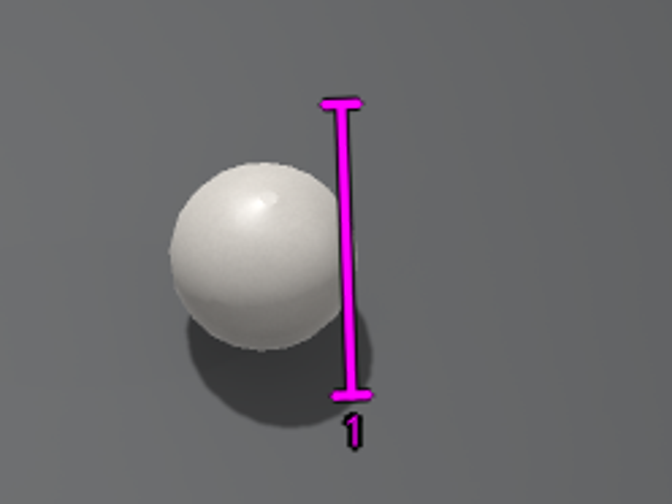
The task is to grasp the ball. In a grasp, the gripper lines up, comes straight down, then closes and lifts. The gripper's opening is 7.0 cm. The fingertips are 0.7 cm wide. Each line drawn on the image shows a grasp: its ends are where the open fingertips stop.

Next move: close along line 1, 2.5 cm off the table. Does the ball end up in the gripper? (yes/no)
no
